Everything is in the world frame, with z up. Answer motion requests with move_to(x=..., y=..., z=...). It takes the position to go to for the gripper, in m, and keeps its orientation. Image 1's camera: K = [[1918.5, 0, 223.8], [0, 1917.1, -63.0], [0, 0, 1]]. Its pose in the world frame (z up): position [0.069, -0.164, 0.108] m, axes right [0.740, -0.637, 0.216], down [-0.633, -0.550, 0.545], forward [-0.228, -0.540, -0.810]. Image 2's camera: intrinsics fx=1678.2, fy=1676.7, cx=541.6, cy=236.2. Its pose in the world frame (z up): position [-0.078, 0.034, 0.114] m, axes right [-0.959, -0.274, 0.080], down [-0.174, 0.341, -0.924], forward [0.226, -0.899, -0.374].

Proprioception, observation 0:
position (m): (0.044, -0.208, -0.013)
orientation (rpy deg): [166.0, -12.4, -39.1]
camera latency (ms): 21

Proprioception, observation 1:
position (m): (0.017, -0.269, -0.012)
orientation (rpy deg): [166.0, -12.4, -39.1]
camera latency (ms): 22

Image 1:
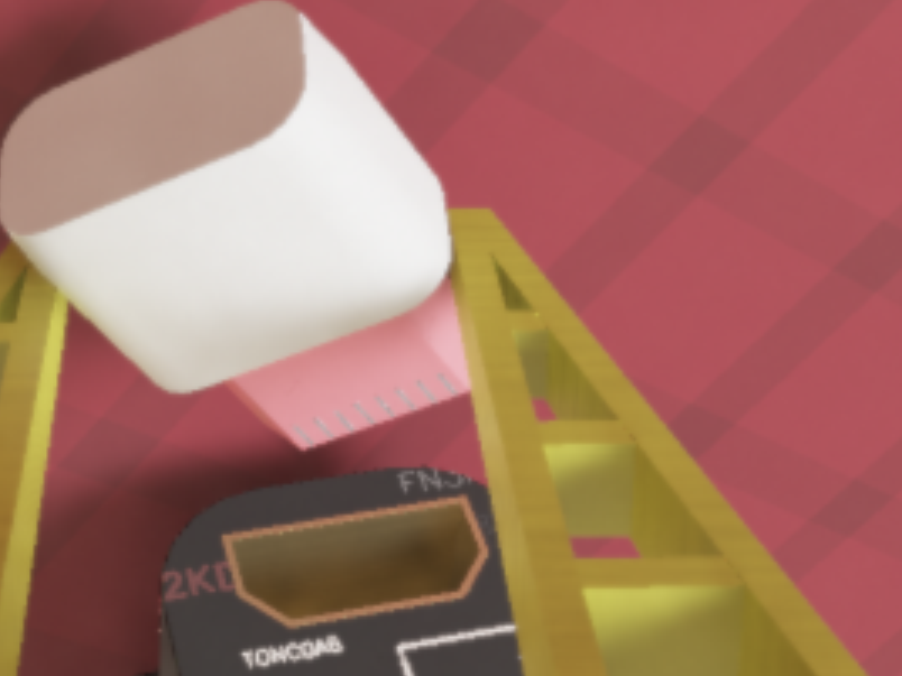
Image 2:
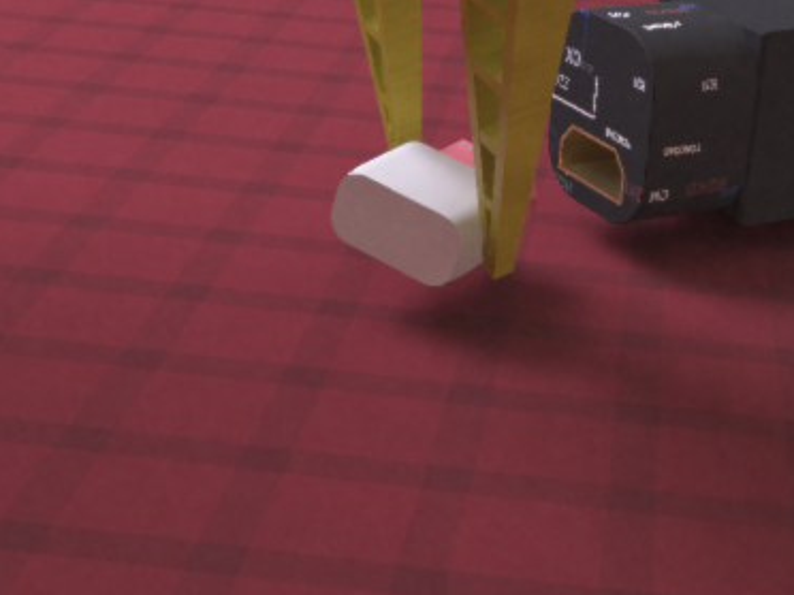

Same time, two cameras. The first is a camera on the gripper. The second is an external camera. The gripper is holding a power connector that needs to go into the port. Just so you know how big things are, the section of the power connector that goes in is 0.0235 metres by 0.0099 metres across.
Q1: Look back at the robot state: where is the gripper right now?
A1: (0.017, -0.269, -0.012)
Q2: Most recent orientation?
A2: [166.0, -12.4, -39.1]
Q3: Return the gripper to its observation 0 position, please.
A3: move_to(x=0.044, y=-0.208, z=-0.013)
